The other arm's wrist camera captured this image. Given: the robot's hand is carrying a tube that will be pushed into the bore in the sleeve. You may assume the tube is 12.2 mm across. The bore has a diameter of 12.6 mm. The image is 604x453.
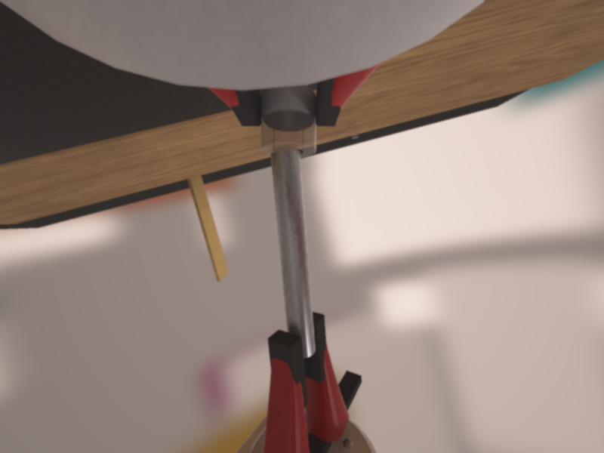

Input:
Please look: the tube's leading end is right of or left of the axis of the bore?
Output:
left
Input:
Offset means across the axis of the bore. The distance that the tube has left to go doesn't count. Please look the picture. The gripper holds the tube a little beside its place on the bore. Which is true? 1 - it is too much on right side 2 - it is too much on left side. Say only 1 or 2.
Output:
2
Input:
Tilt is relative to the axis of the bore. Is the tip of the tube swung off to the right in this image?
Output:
No.
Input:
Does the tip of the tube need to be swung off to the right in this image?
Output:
Yes.
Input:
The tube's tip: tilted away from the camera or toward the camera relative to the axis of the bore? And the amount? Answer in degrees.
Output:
toward, 6.4 degrees
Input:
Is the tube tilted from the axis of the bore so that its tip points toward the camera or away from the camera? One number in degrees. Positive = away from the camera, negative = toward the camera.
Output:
-6.4
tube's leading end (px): (285, 152)
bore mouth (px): (288, 151)
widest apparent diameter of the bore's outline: 30 px
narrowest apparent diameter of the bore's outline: 9 px
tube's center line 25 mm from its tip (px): (290, 212)
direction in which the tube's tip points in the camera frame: [-0.08, -0.99, -0.13]
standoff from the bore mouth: 1 mm
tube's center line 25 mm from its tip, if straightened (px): (285, 213)
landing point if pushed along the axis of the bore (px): (285, 150)
